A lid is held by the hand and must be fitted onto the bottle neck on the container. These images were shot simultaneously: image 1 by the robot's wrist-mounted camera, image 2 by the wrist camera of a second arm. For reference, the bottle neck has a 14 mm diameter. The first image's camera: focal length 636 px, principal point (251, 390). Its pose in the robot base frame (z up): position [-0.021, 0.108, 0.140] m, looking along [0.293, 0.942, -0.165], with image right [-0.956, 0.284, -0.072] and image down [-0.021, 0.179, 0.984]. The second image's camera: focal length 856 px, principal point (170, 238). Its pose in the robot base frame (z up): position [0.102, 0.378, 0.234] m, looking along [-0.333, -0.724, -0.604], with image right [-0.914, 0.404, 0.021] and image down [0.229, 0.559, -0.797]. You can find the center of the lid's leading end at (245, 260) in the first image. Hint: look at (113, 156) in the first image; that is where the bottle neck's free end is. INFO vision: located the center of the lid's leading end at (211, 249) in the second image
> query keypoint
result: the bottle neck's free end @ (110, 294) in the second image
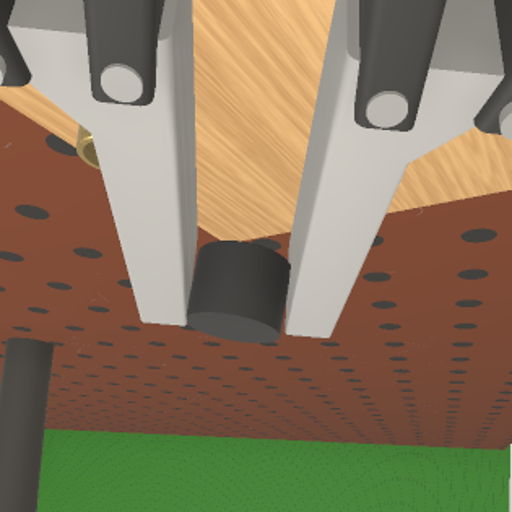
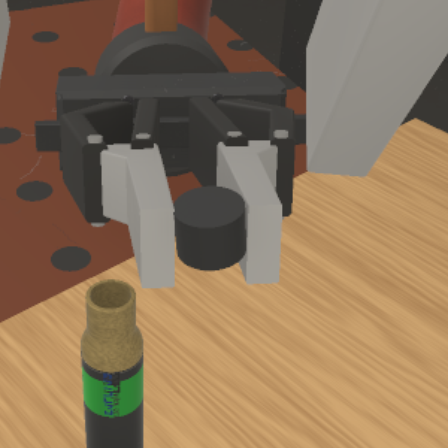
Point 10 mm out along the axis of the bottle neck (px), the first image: (107, 205)
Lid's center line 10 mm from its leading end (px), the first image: (236, 309)
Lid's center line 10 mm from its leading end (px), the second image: (209, 218)
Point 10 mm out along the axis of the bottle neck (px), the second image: (109, 266)
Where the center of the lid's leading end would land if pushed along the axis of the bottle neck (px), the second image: (208, 298)
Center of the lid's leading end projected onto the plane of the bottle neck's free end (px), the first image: (251, 177)

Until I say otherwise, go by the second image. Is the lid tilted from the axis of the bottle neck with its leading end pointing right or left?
Right

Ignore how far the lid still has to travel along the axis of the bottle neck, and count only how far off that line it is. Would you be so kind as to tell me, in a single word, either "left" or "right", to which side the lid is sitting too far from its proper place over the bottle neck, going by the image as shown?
right

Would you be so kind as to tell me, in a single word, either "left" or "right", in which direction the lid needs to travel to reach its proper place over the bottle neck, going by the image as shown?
left

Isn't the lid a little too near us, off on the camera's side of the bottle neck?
Yes

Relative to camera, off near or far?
Near
